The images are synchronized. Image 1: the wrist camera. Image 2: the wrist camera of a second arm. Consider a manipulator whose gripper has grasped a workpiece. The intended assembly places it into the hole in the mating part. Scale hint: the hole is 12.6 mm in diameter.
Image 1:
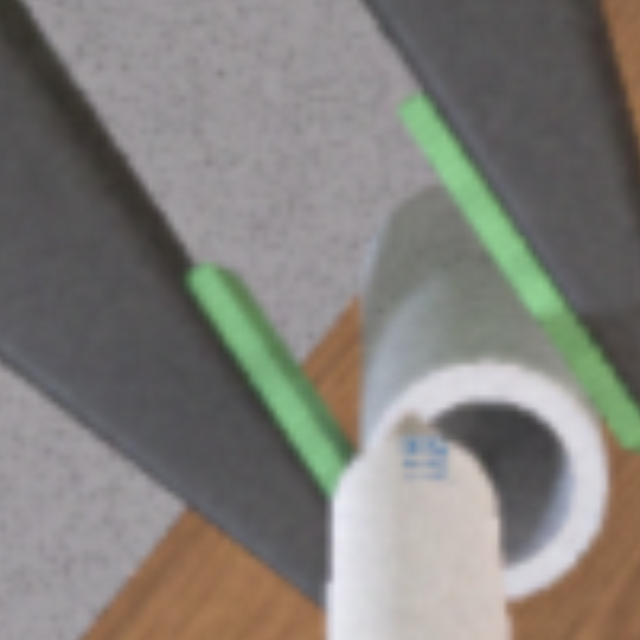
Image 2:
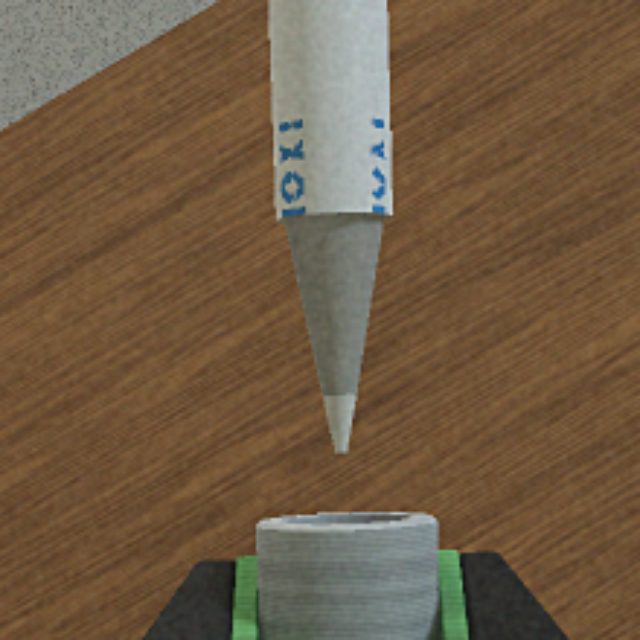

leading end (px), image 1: x=411, y=415
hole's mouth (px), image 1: x=485, y=486
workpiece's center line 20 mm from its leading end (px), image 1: x=414, y=512
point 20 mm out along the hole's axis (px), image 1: x=494, y=585
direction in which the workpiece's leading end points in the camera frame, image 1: [-0.02, -0.50, 0.87]
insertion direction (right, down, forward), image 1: [-0.02, -0.50, 0.87]
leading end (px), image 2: x=341, y=452
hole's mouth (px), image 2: x=346, y=518
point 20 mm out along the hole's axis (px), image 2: x=340, y=306
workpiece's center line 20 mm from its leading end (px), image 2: x=334, y=224
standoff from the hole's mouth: 6.6 mm
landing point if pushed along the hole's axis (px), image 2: x=343, y=526
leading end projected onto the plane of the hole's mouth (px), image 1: x=410, y=385
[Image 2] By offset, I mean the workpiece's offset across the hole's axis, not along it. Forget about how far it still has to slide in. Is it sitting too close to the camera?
Yes
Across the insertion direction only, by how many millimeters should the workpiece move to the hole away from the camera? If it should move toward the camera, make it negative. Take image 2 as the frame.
+8.9 mm
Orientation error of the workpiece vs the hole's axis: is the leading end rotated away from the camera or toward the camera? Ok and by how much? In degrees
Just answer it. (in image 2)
0 deg
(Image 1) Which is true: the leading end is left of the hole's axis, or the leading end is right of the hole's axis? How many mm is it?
left, 4.8 mm
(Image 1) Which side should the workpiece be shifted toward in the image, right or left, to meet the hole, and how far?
Right, 4.8 mm
